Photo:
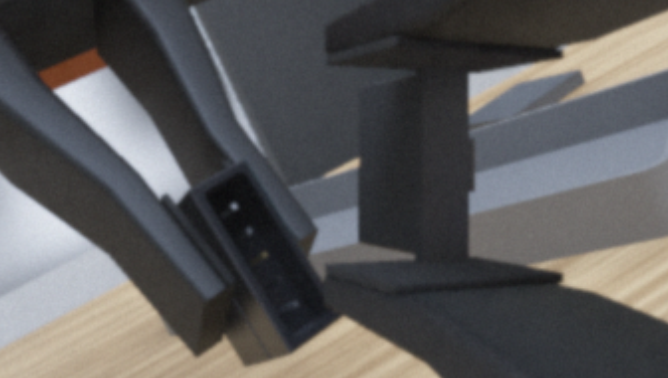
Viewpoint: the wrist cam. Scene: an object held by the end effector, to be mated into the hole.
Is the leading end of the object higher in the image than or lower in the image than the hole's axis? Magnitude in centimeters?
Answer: Higher, 1.41 cm

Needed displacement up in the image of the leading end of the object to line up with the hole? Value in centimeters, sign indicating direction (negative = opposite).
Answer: -1.41

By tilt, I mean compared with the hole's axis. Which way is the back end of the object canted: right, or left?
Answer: It's canted right.

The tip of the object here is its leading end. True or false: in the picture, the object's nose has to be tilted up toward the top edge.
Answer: False

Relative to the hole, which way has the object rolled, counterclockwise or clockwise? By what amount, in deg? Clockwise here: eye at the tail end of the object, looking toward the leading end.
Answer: Clockwise, 28.2°

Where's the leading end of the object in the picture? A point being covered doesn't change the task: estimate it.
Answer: (377, 164)

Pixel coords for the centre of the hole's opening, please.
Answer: (268, 252)

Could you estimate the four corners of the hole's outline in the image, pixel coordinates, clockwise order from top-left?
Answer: (201, 192), (243, 169), (333, 312), (294, 340)

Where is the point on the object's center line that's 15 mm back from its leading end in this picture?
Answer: (430, 164)

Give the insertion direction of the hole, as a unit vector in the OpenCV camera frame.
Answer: [-0.34, 0.32, 0.88]

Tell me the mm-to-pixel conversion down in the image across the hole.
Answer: 6.8

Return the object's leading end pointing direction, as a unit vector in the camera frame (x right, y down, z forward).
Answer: [-0.39, 0.01, 0.92]

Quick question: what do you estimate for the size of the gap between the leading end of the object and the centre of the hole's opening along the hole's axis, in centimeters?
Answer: 0.38 cm

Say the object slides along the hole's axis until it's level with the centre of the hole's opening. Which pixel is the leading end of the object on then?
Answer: (366, 172)
